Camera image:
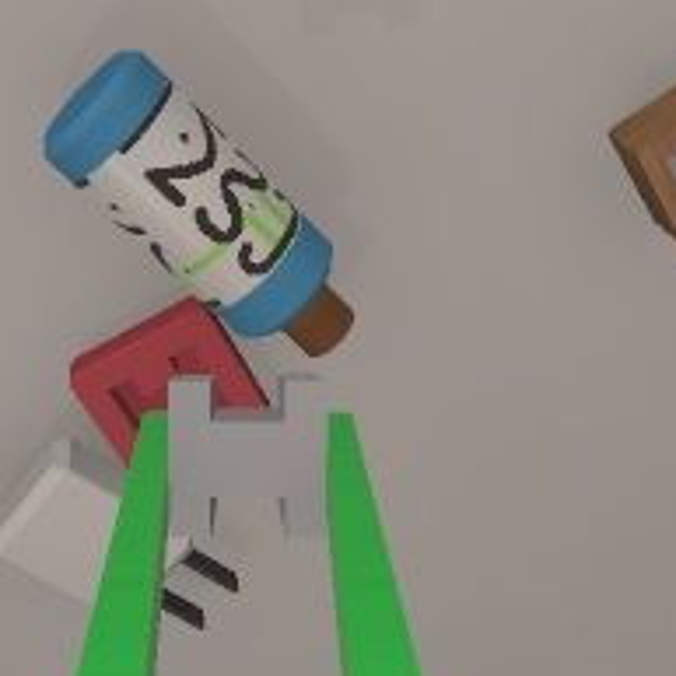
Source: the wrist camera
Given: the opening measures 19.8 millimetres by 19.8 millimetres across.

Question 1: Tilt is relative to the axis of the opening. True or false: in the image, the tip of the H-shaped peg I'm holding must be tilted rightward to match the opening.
False
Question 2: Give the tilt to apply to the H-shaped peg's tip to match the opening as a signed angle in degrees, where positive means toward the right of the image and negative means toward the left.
-3°
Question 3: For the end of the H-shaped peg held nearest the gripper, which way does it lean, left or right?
left
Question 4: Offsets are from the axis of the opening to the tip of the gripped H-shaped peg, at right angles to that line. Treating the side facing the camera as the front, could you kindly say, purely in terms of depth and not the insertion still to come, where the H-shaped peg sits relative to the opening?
In front of it
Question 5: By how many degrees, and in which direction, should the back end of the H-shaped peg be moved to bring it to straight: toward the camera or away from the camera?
26°, away from the camera
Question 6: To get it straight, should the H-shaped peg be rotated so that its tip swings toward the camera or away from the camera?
Toward the camera
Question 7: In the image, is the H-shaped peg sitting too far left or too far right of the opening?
Right
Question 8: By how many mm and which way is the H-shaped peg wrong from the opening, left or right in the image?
11.7 mm right
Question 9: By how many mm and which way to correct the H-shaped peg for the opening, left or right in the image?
11.7 mm left
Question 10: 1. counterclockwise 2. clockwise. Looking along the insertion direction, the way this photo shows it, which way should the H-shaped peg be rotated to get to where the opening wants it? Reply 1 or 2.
1
